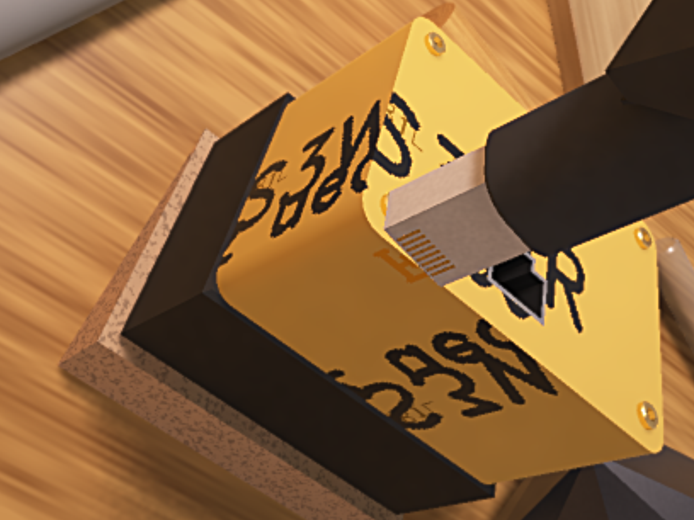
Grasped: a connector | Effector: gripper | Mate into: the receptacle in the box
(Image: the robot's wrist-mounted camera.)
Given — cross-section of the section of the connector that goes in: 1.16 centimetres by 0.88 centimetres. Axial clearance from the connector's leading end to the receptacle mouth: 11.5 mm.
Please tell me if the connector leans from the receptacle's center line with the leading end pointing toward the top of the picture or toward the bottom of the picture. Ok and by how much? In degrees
0°

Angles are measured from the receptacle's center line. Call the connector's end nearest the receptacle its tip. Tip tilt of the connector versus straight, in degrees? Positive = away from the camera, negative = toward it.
-10°

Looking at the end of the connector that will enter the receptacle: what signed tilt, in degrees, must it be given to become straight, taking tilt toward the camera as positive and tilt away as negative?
-10°

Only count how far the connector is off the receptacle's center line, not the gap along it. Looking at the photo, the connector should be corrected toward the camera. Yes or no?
No

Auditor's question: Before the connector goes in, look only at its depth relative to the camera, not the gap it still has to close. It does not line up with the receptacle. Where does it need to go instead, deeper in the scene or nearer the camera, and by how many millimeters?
Deeper in the scene, 35 mm

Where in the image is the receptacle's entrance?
(518, 280)

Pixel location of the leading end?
(413, 239)

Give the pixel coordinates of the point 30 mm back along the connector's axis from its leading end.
(634, 141)

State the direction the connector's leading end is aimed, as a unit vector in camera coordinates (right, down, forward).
[-0.76, 0.45, 0.47]

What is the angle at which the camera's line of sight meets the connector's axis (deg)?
61°

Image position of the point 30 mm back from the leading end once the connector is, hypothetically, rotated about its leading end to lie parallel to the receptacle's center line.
(619, 147)

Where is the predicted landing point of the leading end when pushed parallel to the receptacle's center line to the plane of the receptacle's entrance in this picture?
(352, 267)
